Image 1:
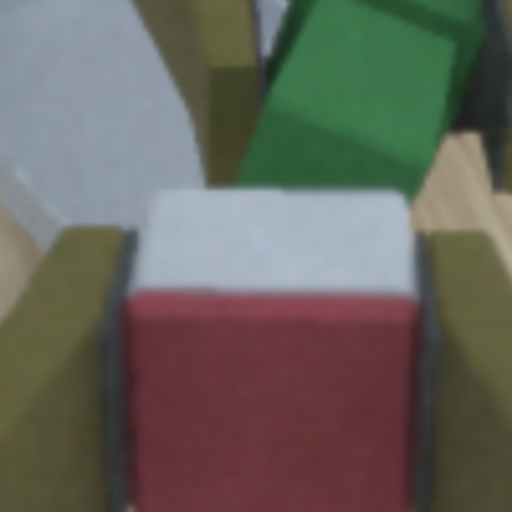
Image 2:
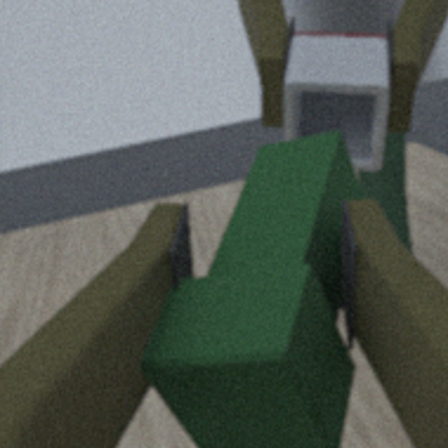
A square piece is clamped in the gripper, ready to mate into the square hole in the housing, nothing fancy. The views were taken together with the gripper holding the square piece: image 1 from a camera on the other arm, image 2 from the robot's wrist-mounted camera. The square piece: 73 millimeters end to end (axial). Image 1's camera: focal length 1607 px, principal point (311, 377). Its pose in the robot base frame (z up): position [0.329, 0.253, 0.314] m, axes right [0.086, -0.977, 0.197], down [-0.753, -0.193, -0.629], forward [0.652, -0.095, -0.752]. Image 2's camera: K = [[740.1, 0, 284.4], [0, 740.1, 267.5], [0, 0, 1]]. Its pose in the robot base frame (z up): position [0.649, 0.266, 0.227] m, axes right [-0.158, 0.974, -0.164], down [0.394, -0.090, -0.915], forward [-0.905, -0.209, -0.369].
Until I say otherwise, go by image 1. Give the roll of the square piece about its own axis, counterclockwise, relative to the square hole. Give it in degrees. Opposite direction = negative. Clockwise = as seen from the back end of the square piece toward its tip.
20
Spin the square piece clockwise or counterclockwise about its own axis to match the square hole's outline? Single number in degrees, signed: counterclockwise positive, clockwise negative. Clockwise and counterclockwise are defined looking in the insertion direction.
-20
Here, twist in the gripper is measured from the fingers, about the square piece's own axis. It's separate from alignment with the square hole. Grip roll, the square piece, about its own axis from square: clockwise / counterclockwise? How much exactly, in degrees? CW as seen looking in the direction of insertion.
counterclockwise, 20°
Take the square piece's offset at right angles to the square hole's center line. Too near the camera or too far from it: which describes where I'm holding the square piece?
Too near the camera.
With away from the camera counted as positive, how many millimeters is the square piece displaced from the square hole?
-3.1 mm
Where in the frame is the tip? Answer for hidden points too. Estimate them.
(319, 205)
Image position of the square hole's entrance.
(278, 308)
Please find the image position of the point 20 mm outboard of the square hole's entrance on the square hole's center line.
(282, 238)
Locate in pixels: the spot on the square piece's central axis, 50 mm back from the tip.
(363, 80)
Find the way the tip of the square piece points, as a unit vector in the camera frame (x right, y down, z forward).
[-0.14, 0.46, -0.87]
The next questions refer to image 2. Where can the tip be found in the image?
(314, 170)
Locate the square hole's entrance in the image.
(334, 128)
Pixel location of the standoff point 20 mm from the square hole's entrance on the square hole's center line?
(331, 173)
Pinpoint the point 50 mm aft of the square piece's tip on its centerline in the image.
(267, 318)
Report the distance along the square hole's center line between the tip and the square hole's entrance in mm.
23.1 mm
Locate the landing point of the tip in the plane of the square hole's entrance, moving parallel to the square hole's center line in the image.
(319, 118)
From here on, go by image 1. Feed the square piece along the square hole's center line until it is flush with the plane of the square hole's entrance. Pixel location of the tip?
(318, 283)
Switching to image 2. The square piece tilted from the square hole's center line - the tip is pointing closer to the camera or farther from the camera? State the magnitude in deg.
0°
